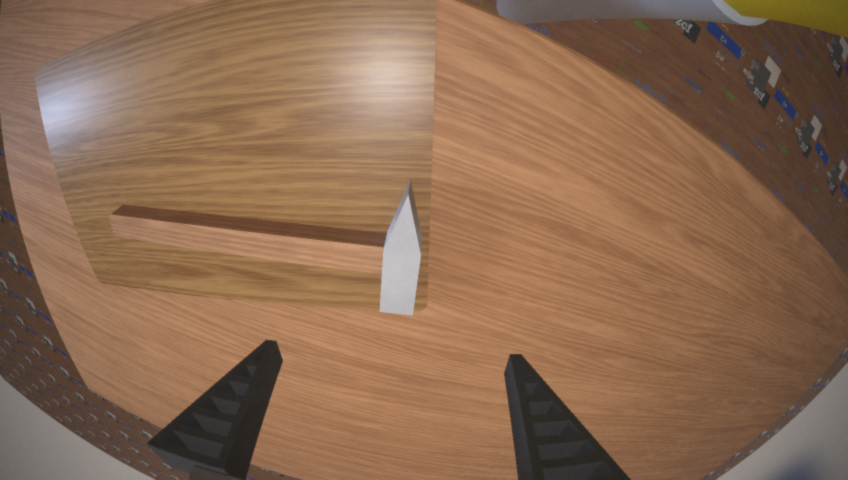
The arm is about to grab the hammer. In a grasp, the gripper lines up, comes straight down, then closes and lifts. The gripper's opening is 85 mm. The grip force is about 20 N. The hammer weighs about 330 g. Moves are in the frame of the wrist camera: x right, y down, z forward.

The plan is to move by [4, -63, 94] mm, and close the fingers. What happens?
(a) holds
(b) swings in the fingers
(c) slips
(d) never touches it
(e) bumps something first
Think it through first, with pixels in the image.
Open fingertips: [341, 206] and [480, 212]
Their height above the table: 8 mm
Way in: clear.
The fingers overlap it by 15 mm from their tips.
Width at the pads: 12 mm
Once gripped, the pads press on it about 15° from head-on.
Weight: about 330 g
Center of mass: [373, 257], 40 mm horizontally from the middle of where it's gripped
The pads can hold that.
Answer: a

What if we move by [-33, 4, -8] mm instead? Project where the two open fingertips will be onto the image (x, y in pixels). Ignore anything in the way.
[199, 357] and [417, 383]

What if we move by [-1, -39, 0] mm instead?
[273, 246] and [508, 257]

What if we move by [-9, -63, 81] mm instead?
[315, 204] and [461, 209]

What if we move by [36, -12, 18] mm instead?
[379, 314] and [579, 318]

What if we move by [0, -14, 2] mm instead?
[279, 313] and [507, 325]

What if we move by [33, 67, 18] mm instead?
[377, 474] and [554, 472]
